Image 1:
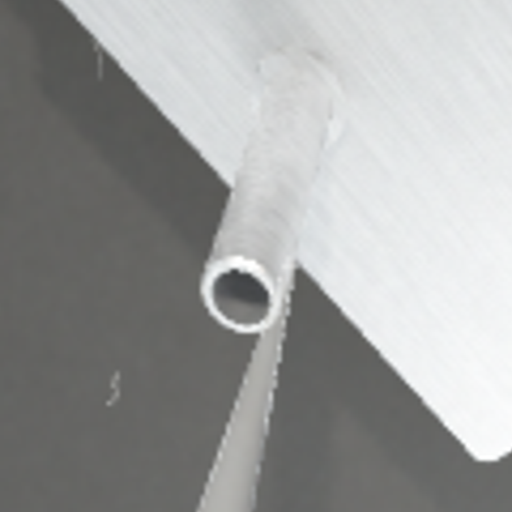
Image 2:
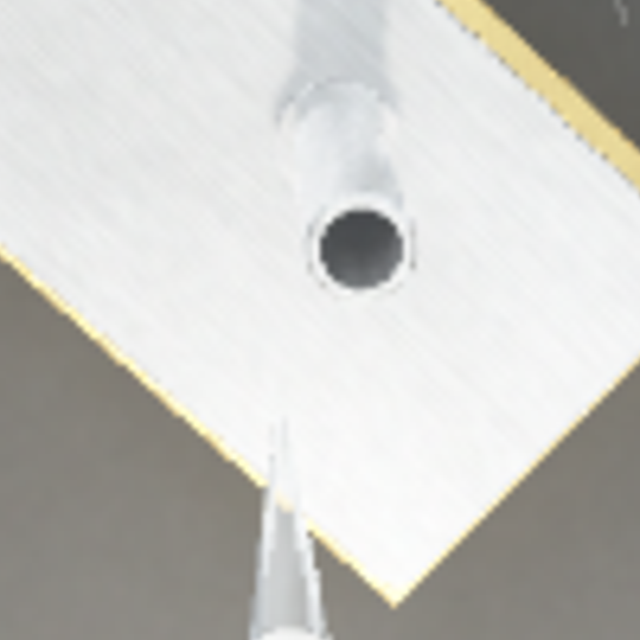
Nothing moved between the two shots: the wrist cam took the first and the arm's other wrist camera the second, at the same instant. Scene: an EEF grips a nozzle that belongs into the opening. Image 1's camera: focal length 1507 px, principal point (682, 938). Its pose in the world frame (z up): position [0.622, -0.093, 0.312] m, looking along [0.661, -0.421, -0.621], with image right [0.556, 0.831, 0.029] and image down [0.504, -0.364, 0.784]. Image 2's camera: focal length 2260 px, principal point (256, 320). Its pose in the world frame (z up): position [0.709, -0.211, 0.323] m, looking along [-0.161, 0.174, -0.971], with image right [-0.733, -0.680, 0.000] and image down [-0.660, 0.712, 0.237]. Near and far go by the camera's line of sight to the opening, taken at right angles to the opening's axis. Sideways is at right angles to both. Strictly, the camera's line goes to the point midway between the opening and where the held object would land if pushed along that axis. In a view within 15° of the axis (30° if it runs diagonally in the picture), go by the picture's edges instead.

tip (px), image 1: (291, 262)
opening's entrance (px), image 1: (241, 298)
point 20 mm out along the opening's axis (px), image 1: (215, 387)
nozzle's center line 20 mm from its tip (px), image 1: (266, 358)
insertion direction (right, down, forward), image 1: [-0.03, -0.78, 0.62]
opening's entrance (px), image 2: (361, 249)
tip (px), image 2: (280, 420)
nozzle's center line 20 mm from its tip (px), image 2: (283, 496)
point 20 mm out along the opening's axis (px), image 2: (372, 302)
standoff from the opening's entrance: 11.2 mm
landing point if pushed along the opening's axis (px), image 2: (279, 384)
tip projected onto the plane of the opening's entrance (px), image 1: (303, 215)
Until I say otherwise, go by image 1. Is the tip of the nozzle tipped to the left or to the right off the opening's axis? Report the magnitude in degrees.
0°
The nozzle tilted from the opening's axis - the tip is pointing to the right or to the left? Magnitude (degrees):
0°
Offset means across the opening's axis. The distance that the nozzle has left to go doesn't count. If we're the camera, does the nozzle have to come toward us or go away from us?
away from us
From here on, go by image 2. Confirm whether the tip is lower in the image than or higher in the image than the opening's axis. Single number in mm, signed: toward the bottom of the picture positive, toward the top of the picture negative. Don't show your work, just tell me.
12.1
